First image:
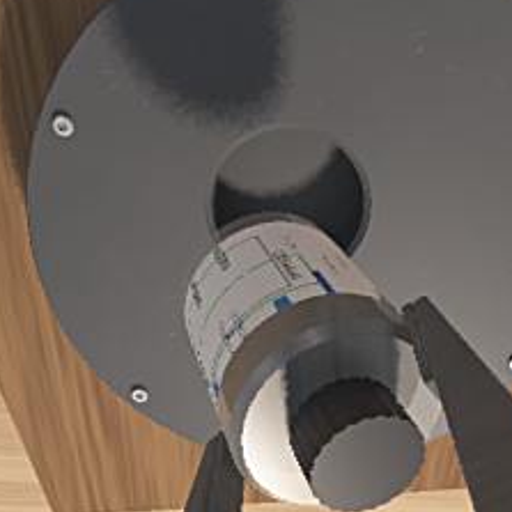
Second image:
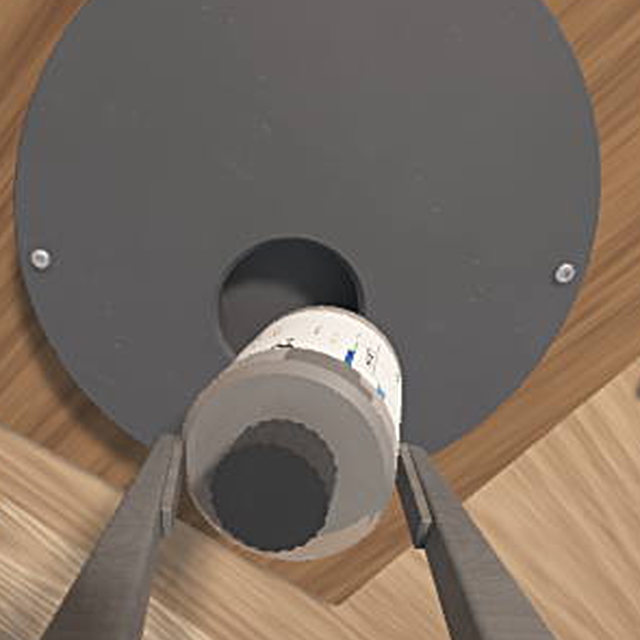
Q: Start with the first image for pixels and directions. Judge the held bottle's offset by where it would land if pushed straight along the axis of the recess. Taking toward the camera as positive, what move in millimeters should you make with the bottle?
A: 4.9 mm
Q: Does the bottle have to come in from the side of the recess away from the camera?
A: Yes
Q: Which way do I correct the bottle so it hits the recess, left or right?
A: right
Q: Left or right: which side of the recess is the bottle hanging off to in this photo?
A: left
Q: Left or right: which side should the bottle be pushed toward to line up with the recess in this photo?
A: right
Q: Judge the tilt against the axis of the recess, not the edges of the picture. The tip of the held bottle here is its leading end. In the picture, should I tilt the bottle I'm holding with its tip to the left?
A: No
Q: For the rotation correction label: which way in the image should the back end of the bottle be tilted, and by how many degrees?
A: Left, 17°
